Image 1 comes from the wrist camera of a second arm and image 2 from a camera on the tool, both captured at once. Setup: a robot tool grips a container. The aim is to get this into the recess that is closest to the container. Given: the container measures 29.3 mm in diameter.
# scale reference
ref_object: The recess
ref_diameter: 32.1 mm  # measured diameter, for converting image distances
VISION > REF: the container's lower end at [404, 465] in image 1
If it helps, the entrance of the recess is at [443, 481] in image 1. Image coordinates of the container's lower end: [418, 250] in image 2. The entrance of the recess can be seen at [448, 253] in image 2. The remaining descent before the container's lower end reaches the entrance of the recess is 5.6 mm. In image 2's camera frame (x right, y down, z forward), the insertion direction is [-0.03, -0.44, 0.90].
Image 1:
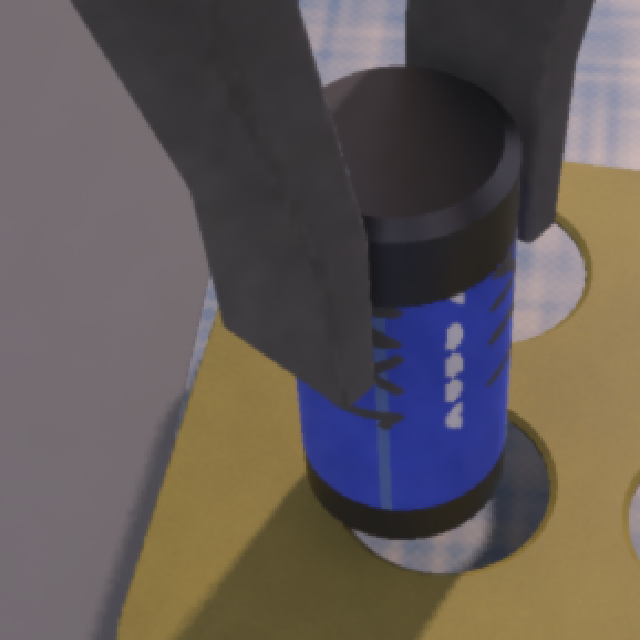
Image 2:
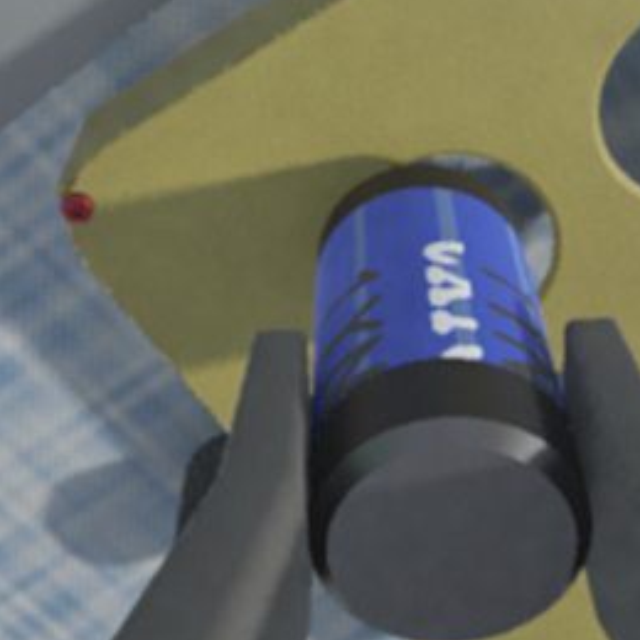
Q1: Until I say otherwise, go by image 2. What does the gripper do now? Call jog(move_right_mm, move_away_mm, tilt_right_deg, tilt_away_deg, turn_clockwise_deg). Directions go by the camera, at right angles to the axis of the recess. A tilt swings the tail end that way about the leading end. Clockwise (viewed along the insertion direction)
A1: jog(4.3, 4.3, 0, 1, 0)
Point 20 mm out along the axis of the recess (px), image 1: [446, 398]
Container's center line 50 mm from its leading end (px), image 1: [398, 225]
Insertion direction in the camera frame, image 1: [0.04, 0.55, 0.83]
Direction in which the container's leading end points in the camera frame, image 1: [0.06, 0.55, 0.83]
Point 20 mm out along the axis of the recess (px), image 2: [460, 323]
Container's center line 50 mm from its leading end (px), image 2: [442, 462]
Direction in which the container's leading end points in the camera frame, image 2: [-0.02, -0.42, 0.91]
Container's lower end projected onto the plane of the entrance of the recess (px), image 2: [416, 232]
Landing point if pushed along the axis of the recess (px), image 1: [404, 487]
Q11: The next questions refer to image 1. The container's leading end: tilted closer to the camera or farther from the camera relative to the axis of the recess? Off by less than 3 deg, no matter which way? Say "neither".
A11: neither
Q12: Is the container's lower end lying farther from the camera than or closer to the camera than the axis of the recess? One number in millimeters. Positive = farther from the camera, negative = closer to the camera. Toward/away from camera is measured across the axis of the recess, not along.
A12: -1.3
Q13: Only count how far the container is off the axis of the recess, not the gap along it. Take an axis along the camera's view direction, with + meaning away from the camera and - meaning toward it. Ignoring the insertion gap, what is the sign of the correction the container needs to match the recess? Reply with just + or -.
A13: +
